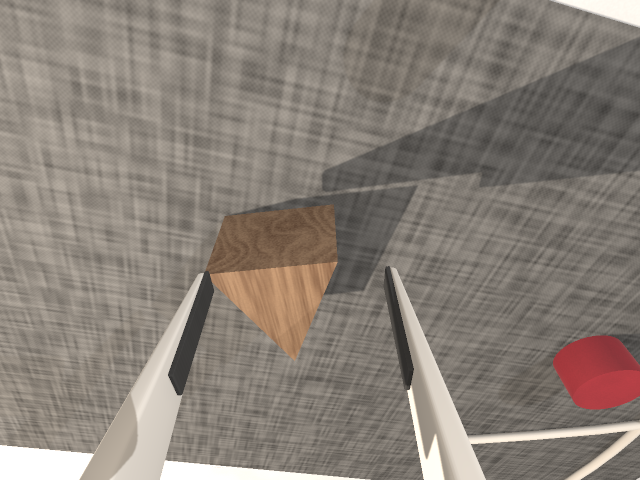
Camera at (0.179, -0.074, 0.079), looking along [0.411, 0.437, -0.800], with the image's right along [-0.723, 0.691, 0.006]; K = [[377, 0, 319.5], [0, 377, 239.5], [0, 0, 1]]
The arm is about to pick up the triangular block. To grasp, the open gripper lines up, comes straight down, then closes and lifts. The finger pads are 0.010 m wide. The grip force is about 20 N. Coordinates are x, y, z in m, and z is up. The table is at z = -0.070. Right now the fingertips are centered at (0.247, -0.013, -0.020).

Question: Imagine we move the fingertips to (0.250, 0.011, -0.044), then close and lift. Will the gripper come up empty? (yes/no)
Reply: yes

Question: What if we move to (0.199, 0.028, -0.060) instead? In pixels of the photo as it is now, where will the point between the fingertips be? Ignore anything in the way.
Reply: (447, 208)

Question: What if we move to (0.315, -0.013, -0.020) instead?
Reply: (187, 359)

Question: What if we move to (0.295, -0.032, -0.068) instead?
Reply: (205, 240)

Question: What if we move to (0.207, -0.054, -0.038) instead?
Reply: (298, 95)
